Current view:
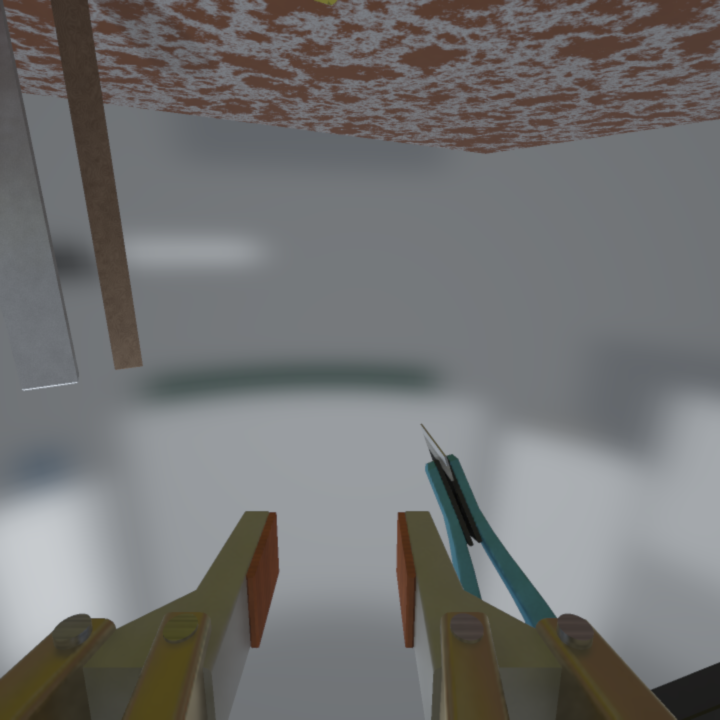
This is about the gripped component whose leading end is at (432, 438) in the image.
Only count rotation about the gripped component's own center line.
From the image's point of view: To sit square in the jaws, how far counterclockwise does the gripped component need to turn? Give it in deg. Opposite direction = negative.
-4
